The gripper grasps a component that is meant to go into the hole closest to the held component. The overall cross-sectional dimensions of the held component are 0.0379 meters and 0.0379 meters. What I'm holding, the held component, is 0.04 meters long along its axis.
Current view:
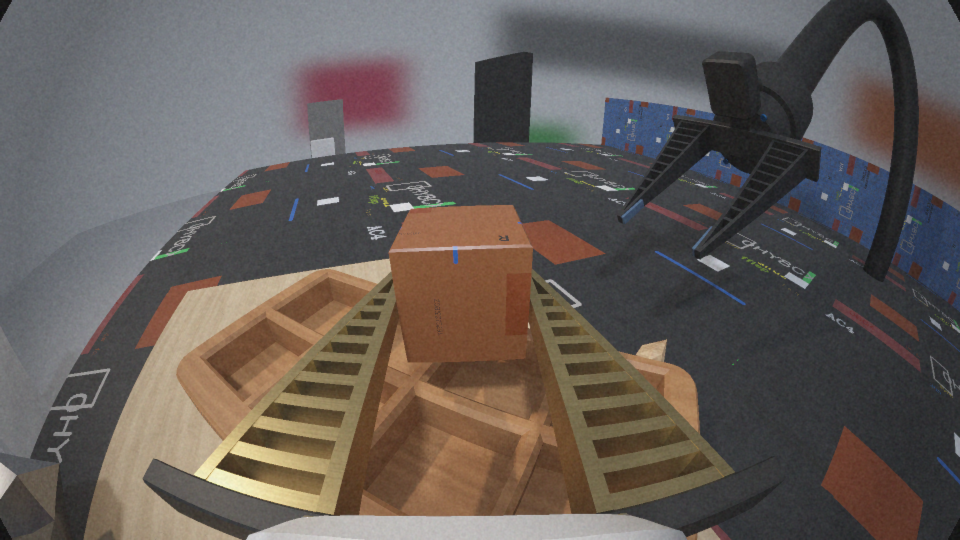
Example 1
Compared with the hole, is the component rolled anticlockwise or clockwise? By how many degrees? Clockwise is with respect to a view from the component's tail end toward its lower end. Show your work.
Across its lower end, its midline runs from (416, 328) to (515, 325)
Matched to the hole, that would run from (423, 315) to (513, 339)
So it's rolled about 27° anticlockwise
Answer: Anticlockwise, 27°
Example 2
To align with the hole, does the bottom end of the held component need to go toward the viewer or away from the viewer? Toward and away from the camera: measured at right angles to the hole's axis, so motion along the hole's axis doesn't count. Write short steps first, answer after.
Lower end at (466, 327), hole at (497, 361)
Gap along the axis ≈ 12.7 mm
Pushed straight in, it lands at (466, 353)
Its miss has a component of 7.7 px away from the viewer
Scale that way ≈ 1.77 px/mm
Offset = 7.7 / 1.77 = 4.4 mm
Answer: Toward
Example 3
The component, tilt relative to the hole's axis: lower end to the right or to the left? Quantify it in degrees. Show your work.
Lower end at (466, 327)
30 mm back along its center line: (462, 252)
If it were straight, that would be at (466, 253)
The difference has a component of 4.0 px to the left
At about 3.11 px/mm, that's 4.0 / 3.11 = 1.3 mm
Its tail end leans asin(1.3 / 30) = 2° that way, so its lower end points to the right
Answer: Right, 2°
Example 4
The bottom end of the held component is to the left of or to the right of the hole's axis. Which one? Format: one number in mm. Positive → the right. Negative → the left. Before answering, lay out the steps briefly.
Lower end at (466, 327), hole at (497, 361)
Gap along the axis ≈ 12.7 mm
Pushed straight in, it lands at (466, 353)
Its miss has a component of 31.5 px to the left
Scale that way ≈ 2.62 px/mm
Offset = 31.5 / 2.62 = 12.0 mm
Answer: -12.0
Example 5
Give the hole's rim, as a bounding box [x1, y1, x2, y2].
[425, 320, 559, 415]
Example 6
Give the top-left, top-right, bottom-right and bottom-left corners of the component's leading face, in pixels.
(421, 302), (510, 298), (523, 358), (410, 362)
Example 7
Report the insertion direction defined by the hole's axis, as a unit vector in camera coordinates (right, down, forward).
[-0.02, 0.88, 0.47]
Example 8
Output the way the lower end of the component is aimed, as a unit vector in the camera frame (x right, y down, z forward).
[0.02, 0.89, 0.46]
